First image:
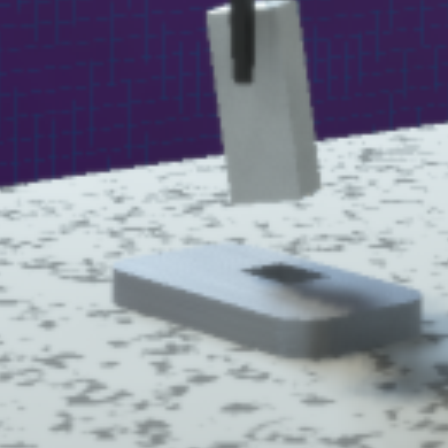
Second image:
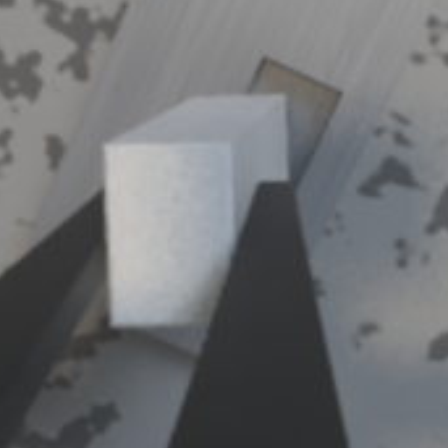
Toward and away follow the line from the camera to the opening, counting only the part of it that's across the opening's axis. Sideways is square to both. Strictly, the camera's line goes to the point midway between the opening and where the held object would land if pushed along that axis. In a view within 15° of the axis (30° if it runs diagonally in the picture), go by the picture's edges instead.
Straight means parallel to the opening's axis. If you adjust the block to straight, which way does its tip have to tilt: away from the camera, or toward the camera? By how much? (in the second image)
Toward the camera, 7 degrees
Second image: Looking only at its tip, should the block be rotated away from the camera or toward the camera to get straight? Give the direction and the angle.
Toward the camera, 7°
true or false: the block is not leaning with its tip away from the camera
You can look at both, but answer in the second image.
false
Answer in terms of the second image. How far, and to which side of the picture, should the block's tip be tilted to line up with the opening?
5° to the left
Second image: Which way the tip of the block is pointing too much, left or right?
It points too much to the right.
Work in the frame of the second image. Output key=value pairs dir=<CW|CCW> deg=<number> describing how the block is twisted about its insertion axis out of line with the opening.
dir=CCW deg=27
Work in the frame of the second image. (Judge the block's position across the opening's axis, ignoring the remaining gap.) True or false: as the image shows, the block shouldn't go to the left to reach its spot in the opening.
True
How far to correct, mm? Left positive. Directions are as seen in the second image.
-3.5 mm
